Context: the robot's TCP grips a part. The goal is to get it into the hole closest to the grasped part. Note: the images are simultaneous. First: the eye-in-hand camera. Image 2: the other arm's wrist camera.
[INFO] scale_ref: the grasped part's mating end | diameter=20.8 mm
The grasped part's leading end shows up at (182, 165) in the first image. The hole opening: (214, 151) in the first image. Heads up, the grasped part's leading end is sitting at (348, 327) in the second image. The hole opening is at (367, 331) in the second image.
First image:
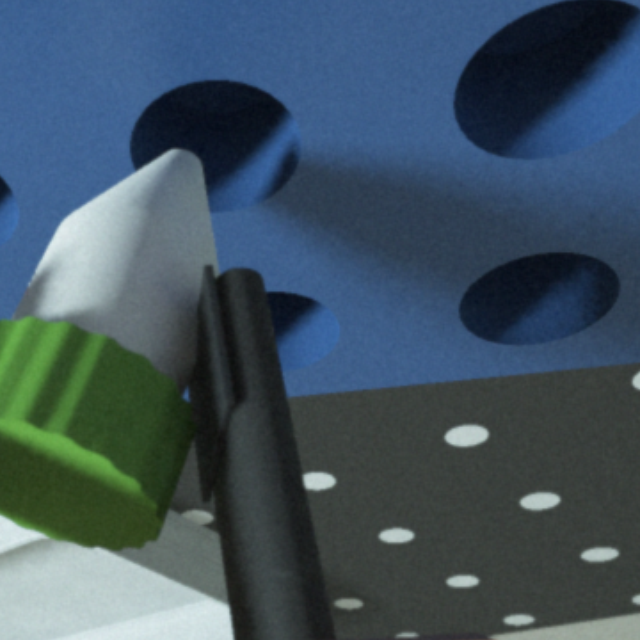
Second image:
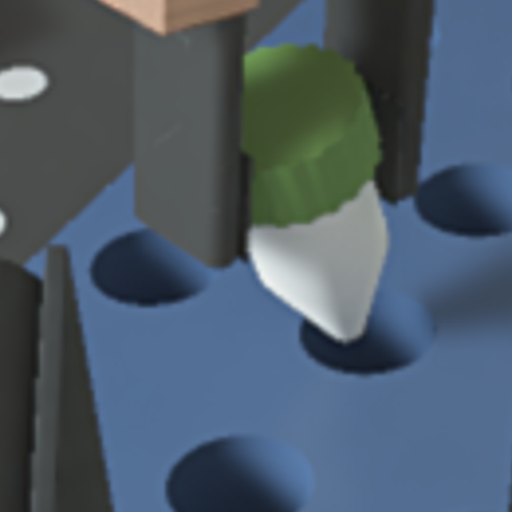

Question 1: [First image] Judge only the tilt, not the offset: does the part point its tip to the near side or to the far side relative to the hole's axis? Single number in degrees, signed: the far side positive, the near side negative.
0
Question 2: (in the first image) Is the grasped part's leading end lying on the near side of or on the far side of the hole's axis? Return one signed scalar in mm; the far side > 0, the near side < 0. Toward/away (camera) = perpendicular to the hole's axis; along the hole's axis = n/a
-0.2
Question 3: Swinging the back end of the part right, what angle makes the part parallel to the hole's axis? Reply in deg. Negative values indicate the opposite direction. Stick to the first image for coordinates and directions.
+14
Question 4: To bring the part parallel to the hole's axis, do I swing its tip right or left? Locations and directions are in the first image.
left
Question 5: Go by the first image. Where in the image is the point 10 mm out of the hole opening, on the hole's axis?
(212, 206)
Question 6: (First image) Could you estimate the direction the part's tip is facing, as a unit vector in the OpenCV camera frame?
[0.33, -0.79, 0.51]
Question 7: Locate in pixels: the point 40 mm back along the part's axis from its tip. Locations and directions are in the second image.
(289, 150)
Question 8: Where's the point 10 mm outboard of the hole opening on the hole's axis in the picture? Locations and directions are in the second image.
(365, 282)
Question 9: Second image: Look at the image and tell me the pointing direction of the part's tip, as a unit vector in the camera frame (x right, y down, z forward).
[0.19, 0.58, 0.80]
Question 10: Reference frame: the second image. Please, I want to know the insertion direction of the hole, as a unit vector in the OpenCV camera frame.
[0.02, 0.72, 0.69]
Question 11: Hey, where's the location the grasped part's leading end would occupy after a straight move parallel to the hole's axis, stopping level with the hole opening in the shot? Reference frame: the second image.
(348, 342)
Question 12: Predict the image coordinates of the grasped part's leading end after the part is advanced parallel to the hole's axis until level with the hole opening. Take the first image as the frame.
(183, 149)
